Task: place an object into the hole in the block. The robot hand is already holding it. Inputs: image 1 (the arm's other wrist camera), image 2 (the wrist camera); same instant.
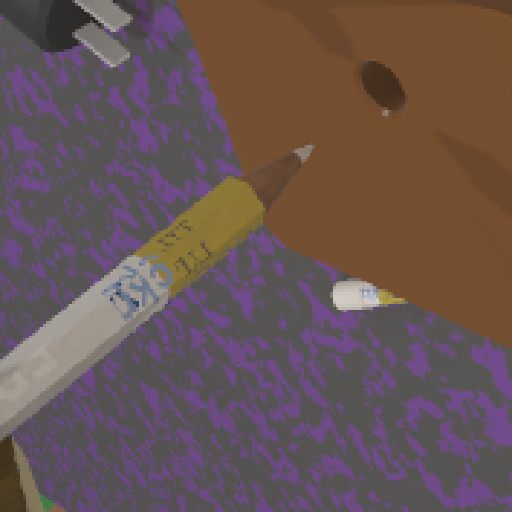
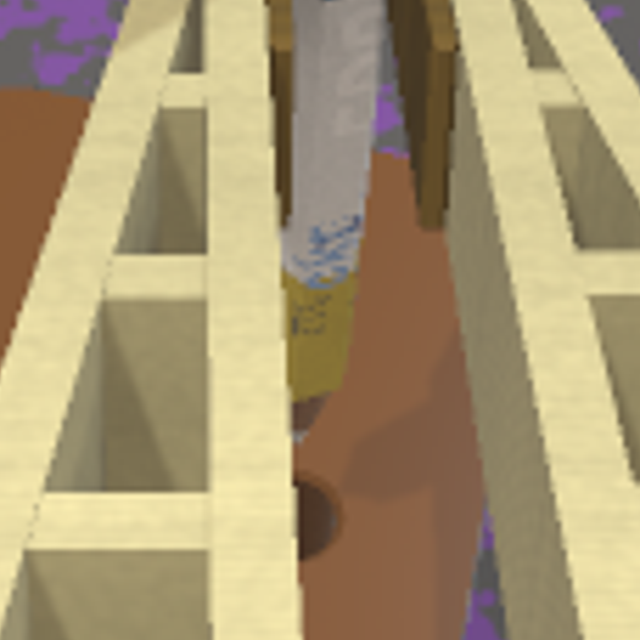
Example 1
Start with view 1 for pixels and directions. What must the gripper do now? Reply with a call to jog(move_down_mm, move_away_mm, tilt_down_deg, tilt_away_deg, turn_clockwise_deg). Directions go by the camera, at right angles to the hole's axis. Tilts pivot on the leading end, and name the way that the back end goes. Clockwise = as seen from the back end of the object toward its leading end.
jog(-0.1, 0.2, 0, 0, 0)
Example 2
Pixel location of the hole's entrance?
(379, 88)
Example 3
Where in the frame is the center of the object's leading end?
(312, 145)
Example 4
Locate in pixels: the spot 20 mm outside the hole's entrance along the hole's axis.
(286, 165)
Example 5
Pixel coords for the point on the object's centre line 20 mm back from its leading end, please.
(209, 230)
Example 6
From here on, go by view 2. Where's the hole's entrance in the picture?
(290, 516)
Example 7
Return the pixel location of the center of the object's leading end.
(297, 439)
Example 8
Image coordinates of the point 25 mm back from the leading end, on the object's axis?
(310, 279)
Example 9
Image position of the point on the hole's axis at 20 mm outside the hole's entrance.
(299, 408)
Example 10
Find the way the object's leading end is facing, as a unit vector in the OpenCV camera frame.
[0.00, 0.66, 0.75]
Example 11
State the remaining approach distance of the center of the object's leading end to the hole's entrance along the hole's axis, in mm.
15.1 mm
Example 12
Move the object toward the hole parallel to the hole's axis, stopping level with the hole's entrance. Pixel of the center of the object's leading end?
(290, 519)
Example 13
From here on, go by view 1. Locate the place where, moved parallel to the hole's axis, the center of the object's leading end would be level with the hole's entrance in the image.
(381, 88)
